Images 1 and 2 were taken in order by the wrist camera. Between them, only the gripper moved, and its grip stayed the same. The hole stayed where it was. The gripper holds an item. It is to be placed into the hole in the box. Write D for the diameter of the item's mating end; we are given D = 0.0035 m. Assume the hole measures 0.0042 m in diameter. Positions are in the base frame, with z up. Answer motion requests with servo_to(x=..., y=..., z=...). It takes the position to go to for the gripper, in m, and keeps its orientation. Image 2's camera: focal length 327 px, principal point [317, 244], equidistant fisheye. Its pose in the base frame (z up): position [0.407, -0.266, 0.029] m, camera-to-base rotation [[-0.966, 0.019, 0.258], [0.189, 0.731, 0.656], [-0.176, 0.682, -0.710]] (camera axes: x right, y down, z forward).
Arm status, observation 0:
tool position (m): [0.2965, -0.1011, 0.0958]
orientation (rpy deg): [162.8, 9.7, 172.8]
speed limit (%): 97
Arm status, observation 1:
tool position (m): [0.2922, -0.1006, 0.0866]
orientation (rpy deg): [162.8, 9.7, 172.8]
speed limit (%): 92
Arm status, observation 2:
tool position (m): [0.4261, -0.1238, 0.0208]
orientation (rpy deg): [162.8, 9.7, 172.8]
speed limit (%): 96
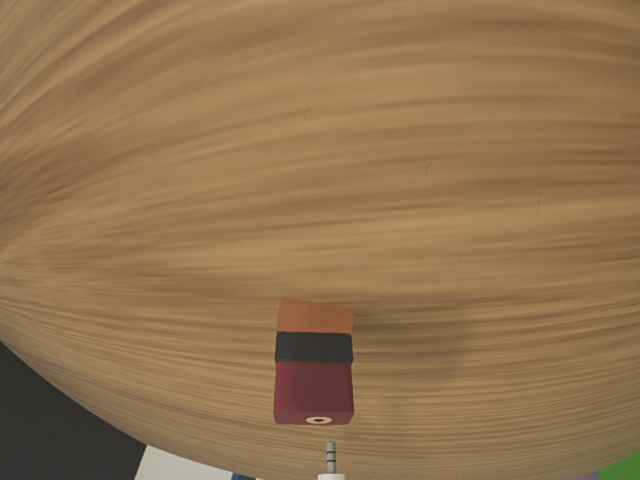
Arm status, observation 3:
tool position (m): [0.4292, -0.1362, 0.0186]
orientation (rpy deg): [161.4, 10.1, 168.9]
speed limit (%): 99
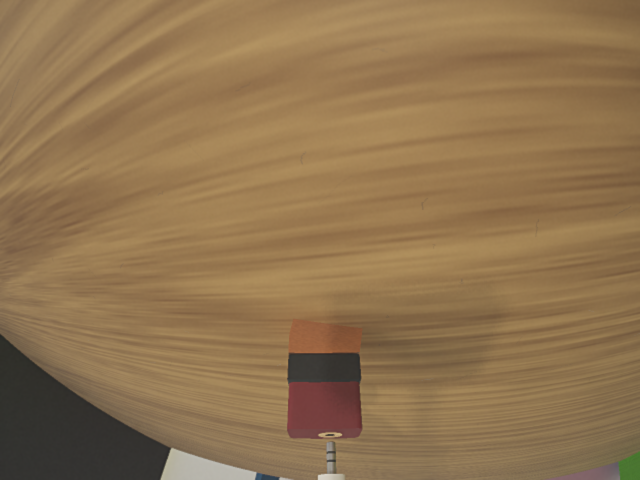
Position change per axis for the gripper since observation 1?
[0.1370, -0.0356, -0.0680]

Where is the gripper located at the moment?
[0.4292, -0.1362, 0.0186]
